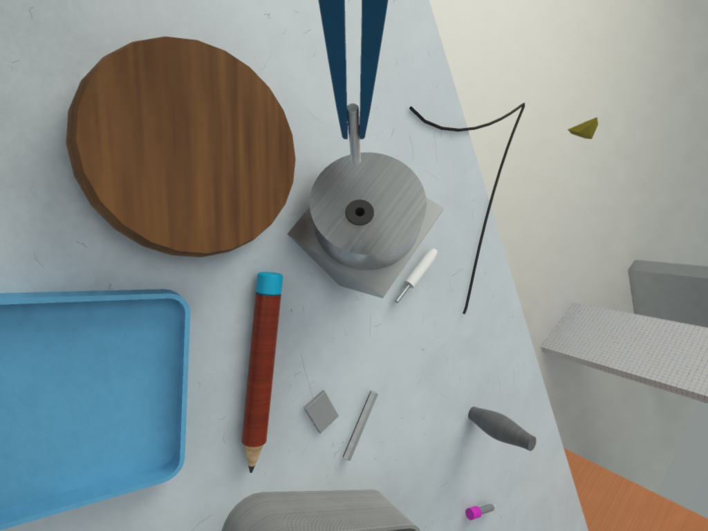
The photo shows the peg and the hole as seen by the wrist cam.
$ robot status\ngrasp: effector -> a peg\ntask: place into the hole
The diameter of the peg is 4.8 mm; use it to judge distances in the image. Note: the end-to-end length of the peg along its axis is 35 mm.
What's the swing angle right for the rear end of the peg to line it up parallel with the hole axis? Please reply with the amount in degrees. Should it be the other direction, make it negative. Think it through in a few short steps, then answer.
Leading end at [355, 161]
30 mm back along its center line: [353, 116]
If it were straight, that would be at [356, 116]
The difference has a component of 3.1 px left
At about 2.46 px/mm, that's 3.1 / 2.46 = 1.3 mm
Its rear end leans asin(1.3 / 30) = 2° that way, so its leading end points right
=> 2
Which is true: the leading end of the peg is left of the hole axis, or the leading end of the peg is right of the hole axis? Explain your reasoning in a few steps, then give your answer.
Leading end at [355, 161], hole at [359, 211]
Gap along the axis ≈ 38.7 mm
Pushed straight in, it lands at [355, 202]
Its miss has a component of 4.4 px left
Scale that way ≈ 1.76 px/mm
Offset = 4.4 / 1.76 = 2.5 mm
=> left
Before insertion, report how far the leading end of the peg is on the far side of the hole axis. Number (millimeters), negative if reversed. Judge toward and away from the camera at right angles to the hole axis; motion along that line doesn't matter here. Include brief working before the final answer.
Leading end at [355, 161], hole at [359, 211]
Gap along the axis ≈ 38.7 mm
Pushed straight in, it lands at [355, 202]
Its miss has a component of 9.3 px away from the camera
Scale that way ≈ 1.55 px/mm
Offset = 9.3 / 1.55 = 6.0 mm
=> 6.0
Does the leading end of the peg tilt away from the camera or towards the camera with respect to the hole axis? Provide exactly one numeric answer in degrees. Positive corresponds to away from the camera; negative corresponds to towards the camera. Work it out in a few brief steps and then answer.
If it were straight, the peg would be seen about 36° from end-on
It's seen about 36° from end-on
Its rear end leans 36 - 36 = 0°
=> 0
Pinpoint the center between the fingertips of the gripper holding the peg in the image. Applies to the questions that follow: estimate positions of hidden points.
[353, 135]
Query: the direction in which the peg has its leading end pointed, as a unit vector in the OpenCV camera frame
[0.04, 0.36, 0.93]
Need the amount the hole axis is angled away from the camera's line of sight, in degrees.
29
